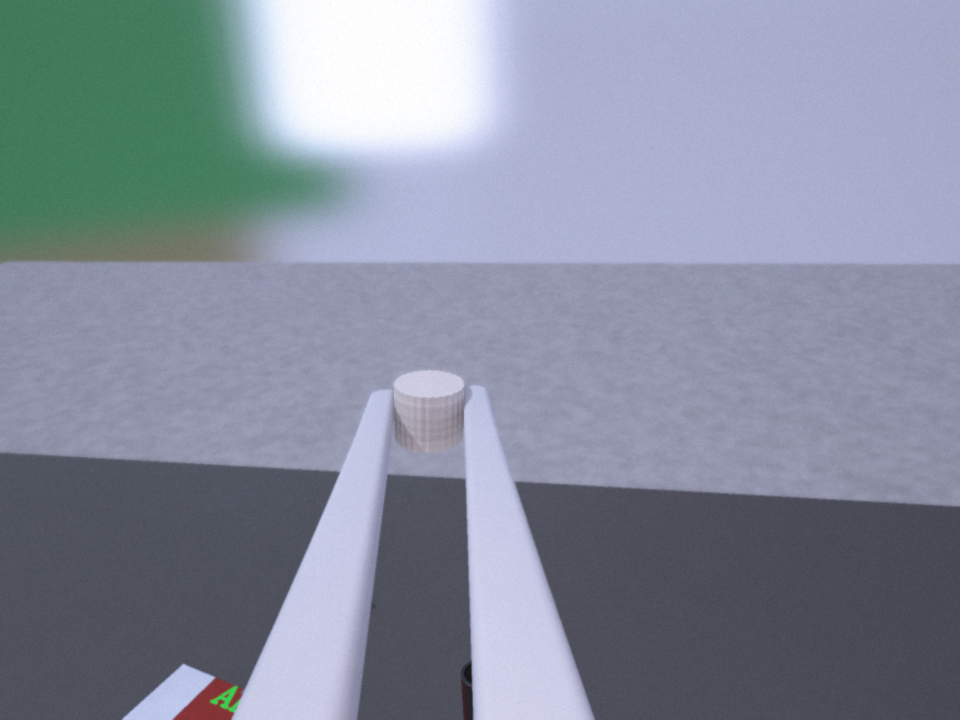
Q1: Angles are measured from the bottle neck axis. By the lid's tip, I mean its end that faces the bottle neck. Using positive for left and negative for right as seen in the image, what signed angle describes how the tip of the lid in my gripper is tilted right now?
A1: 3.9°
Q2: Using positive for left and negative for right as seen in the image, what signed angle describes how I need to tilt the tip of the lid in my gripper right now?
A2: -3.9°
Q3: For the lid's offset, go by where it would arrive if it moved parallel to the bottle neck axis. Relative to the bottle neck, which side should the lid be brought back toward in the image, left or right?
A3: Right
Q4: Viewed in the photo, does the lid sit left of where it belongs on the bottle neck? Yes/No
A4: Yes
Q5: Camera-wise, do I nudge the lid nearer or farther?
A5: farther
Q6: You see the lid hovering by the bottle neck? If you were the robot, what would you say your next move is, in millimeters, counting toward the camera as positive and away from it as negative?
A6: -4.8 mm
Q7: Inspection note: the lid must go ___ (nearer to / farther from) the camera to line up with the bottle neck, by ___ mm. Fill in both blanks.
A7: Farther from, 4.8 mm
